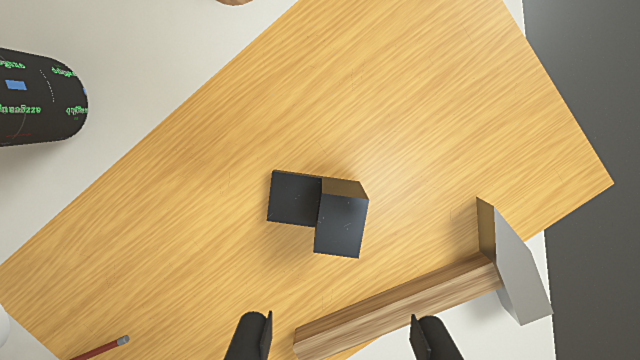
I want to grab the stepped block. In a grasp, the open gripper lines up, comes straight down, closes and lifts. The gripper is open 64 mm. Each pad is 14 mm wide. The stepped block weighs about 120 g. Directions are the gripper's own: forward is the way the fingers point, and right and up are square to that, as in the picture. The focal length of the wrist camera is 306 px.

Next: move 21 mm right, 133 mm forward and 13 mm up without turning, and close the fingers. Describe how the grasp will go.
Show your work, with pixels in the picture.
Open fingertips: (321, 209) and (393, 211)
Their height above the table: 28 mm
Way in: a finger hits the stepped block at (318, 216).
Answer: A finger hits the stepped block on the way in.
